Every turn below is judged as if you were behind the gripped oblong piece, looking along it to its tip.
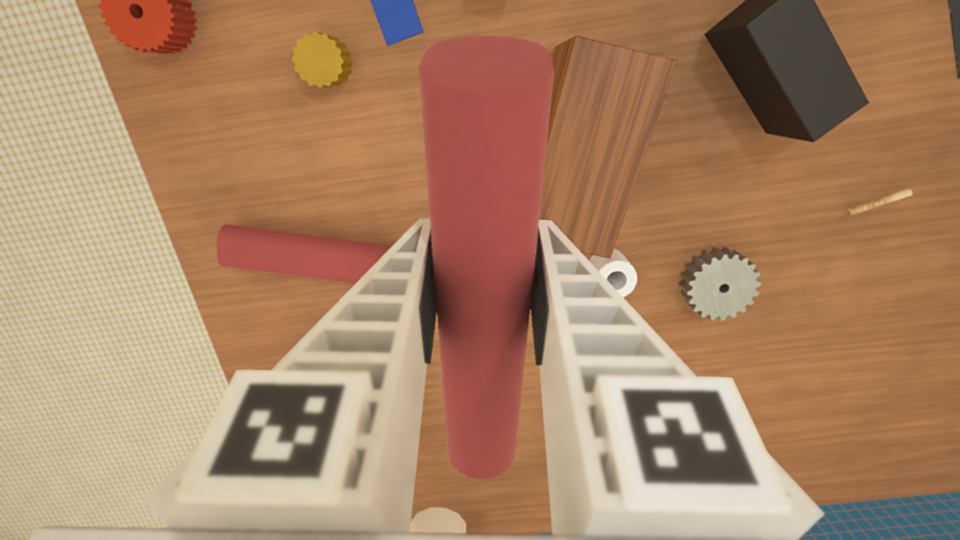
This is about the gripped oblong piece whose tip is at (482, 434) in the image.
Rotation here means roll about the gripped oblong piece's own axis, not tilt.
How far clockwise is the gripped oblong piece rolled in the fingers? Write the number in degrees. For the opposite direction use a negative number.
2
